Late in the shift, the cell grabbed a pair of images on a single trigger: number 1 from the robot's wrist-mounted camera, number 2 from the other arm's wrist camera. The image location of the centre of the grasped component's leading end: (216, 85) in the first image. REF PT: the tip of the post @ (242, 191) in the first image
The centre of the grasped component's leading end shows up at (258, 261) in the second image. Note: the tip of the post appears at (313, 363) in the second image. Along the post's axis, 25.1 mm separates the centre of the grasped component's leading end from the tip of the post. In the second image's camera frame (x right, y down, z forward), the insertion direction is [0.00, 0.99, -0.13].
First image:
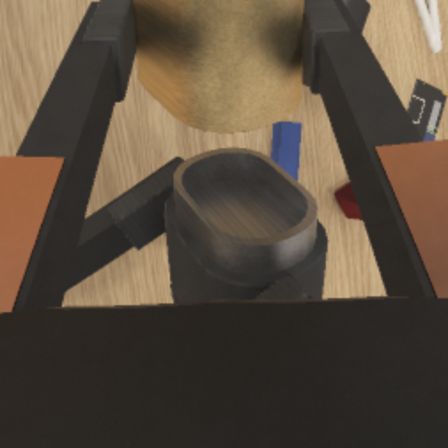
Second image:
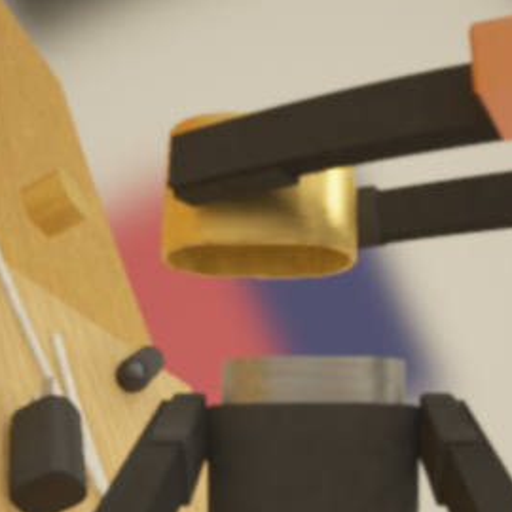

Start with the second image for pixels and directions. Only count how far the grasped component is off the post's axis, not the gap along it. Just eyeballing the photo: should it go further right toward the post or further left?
It should go further right.
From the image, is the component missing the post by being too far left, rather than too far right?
Yes
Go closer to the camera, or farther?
Closer.
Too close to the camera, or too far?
Too far.
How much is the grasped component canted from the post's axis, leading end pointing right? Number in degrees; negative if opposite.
0
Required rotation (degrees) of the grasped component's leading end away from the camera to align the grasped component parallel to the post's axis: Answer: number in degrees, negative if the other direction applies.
0
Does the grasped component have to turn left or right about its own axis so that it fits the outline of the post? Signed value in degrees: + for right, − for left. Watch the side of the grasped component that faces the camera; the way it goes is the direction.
-2
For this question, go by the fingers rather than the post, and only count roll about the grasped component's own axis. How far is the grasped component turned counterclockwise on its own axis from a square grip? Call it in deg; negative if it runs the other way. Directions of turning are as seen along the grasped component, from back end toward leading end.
+29
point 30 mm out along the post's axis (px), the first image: (241, 90)
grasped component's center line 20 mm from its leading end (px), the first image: (214, 12)
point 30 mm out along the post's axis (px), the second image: (313, 241)
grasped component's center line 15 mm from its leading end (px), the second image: (259, 203)
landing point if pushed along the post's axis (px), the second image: (257, 363)
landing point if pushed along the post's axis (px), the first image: (219, 166)
